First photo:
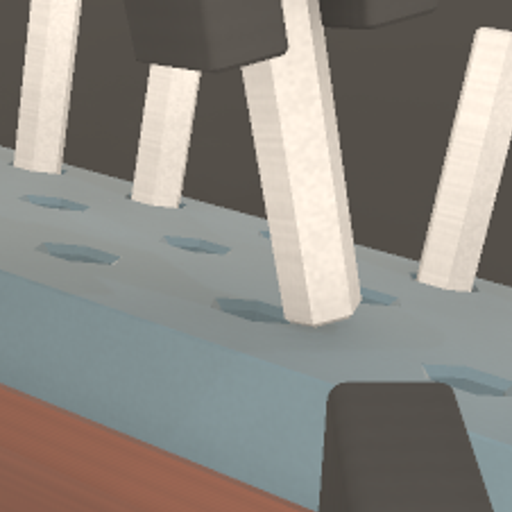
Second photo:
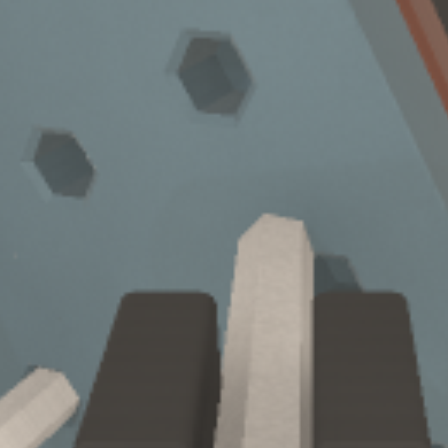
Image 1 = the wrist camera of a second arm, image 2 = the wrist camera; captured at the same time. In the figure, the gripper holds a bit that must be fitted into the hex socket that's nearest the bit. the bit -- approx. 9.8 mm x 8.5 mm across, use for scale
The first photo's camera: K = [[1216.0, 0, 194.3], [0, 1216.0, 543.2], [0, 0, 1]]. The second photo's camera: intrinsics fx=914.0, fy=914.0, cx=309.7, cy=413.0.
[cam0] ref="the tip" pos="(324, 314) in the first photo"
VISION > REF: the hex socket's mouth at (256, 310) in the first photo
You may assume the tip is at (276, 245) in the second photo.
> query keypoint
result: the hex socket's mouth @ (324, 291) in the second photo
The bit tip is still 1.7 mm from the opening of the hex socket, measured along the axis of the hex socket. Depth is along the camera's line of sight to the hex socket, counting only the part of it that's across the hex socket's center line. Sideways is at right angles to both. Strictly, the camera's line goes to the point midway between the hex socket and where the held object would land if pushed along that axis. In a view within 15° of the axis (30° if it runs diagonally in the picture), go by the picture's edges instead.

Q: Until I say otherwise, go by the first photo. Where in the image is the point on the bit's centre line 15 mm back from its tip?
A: (305, 193)
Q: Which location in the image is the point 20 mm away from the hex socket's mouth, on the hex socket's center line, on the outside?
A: (287, 146)
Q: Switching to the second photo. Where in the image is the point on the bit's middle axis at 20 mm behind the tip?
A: (271, 328)
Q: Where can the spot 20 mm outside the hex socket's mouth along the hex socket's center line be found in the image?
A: (262, 365)
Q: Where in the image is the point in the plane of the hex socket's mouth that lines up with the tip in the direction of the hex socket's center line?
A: (281, 239)
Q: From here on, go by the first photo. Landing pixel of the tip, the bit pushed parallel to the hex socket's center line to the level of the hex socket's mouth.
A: (321, 327)
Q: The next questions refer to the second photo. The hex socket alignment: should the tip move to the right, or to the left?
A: Right
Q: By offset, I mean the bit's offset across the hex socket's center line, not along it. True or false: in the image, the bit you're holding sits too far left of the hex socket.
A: True
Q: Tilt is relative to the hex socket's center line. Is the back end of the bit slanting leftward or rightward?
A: It slants rightward.
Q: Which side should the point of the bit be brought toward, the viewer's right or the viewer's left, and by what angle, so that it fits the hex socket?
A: The viewer's right, 19°
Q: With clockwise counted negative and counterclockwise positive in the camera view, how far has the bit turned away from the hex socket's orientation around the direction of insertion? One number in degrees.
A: -14°
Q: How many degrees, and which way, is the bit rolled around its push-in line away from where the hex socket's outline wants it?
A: 14° clockwise.
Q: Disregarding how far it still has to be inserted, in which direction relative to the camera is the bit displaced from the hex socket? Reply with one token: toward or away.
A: toward
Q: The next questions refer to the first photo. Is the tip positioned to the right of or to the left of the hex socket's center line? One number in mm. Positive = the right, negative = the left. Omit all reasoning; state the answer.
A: 8
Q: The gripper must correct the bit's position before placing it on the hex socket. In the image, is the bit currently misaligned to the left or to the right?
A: To the right
